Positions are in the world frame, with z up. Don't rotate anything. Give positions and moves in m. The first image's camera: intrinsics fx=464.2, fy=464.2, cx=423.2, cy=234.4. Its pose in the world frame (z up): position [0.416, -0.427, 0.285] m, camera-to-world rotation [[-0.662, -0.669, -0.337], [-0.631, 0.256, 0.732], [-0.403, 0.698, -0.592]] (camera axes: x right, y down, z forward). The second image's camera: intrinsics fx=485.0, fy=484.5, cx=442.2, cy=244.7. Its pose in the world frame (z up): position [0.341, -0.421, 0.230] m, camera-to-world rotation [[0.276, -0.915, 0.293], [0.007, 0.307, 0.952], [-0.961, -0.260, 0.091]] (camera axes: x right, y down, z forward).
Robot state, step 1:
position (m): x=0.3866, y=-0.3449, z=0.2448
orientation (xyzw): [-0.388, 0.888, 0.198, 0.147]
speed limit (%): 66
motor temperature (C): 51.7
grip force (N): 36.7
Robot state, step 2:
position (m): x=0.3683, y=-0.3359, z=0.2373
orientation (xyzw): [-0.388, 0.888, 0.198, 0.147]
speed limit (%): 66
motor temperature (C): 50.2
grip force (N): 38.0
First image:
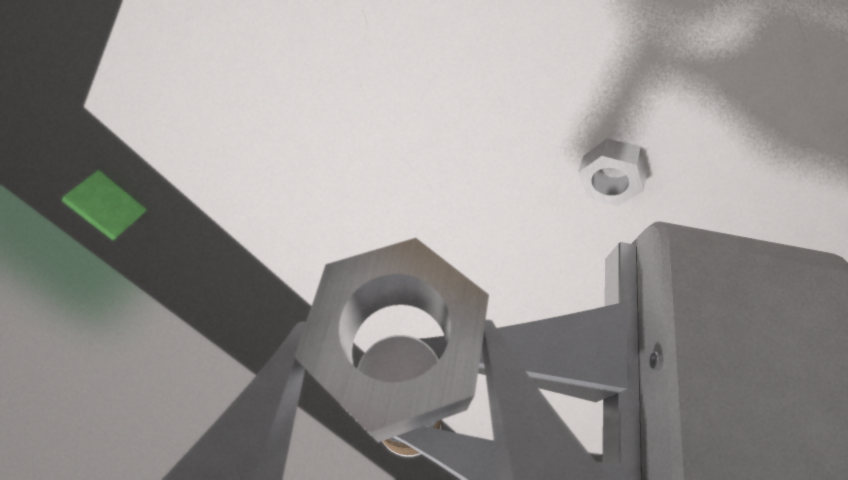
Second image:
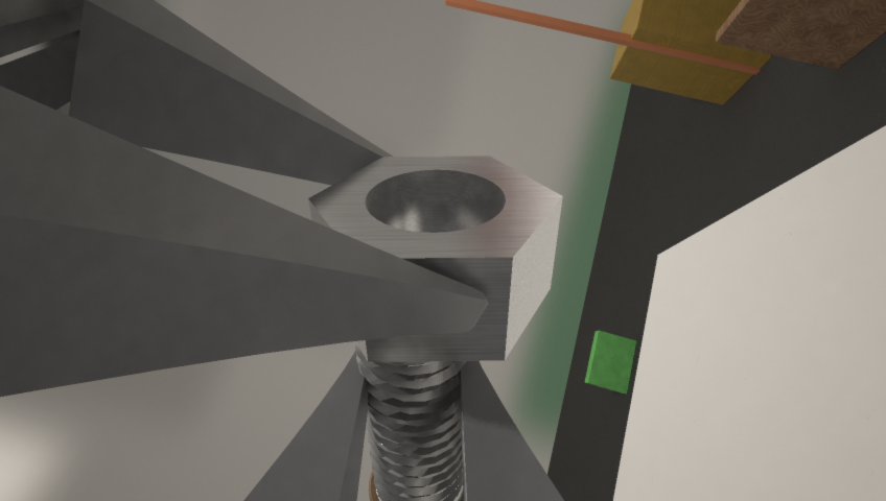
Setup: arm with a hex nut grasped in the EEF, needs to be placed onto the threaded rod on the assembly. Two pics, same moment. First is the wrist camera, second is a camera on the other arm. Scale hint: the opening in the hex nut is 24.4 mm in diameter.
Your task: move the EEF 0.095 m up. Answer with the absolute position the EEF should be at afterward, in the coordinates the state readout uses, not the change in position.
x=0.3683, y=-0.3359, z=0.3323
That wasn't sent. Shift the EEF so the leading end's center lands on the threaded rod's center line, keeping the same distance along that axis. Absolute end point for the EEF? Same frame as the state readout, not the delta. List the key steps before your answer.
Now at x=0.3683, y=-0.3359, z=0.2373
Move by x=-0.0021, y=-0.0005, z=0.0050
x: 0.3683 - 0.0021 = 0.3662
y: -0.3359 - 0.0005 = -0.3364
z: 0.2373 + 0.0050 = 0.2423
Final answer: x=0.3662, y=-0.3364, z=0.2423
